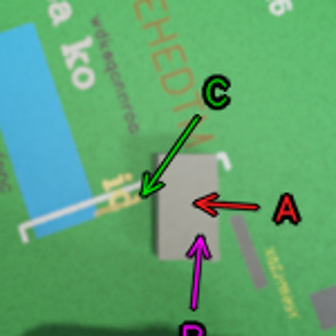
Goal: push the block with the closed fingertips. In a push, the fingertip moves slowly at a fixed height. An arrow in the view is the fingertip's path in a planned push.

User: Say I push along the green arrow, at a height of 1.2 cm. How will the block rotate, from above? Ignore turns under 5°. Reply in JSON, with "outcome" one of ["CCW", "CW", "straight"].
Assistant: {"outcome": "CCW"}
